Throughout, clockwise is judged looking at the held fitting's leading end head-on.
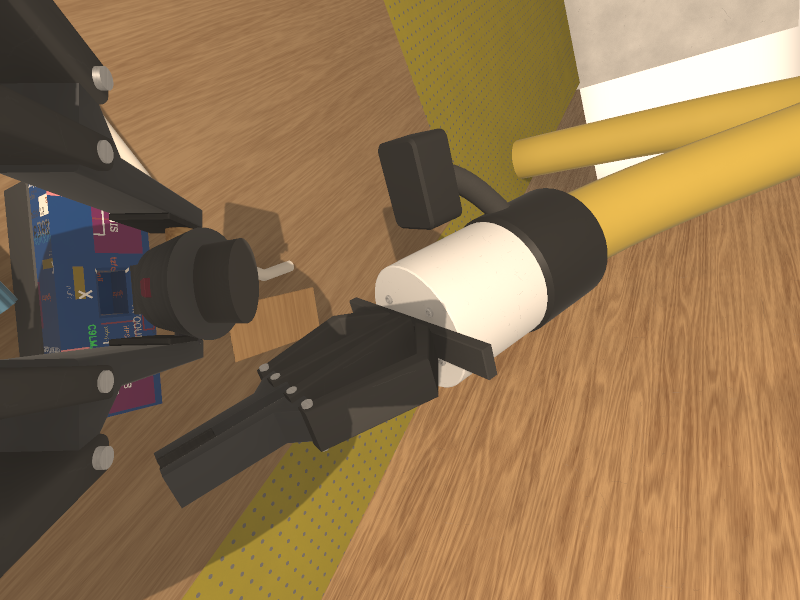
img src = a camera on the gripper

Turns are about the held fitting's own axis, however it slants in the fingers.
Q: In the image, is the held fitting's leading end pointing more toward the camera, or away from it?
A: away

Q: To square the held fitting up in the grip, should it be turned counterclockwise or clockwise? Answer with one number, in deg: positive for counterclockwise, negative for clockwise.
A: +4
